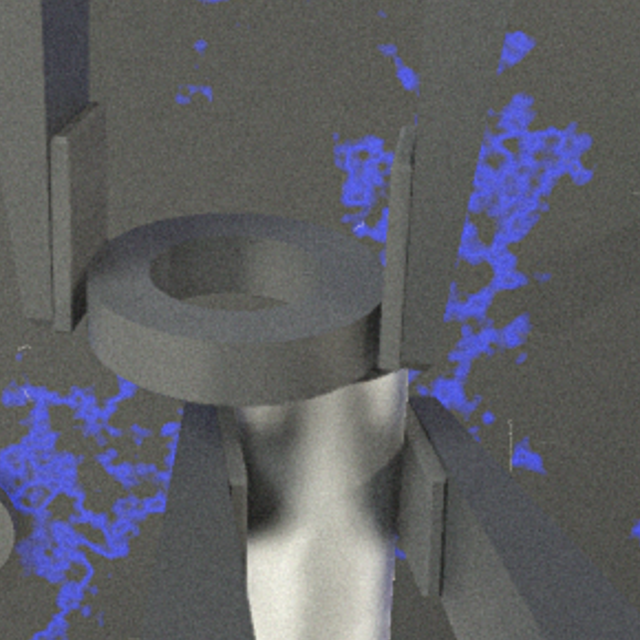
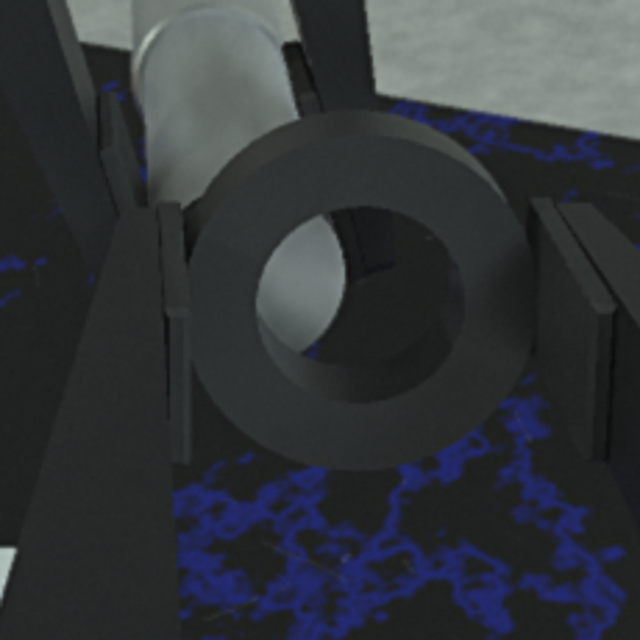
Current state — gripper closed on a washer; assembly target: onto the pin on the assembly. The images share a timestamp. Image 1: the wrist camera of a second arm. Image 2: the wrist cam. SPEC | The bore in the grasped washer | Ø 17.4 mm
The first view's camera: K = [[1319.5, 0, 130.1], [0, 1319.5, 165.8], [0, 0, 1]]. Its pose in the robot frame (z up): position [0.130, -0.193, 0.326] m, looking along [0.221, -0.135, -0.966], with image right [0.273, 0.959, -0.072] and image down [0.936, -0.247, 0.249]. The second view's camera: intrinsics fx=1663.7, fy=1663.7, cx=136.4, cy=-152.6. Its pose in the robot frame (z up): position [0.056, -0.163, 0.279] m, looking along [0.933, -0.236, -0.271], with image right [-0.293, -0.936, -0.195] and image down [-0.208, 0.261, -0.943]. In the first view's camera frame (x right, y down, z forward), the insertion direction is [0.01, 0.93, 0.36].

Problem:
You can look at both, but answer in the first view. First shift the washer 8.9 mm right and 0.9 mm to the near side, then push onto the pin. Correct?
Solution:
Yes. It's already straight, so go ahead.
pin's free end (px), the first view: (323, 341)
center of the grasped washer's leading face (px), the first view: (235, 331)
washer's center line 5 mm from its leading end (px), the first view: (235, 286)
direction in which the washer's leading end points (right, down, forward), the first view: [0.01, 0.93, 0.36]
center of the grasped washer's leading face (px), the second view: (350, 272)
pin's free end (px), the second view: (247, 276)
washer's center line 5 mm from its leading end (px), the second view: (358, 297)
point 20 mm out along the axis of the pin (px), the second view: (266, 386)
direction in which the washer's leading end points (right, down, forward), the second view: [-0.01, -0.16, 0.99]
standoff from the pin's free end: 0.2 mm
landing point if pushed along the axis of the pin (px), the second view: (349, 271)
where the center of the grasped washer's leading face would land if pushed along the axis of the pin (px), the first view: (235, 332)
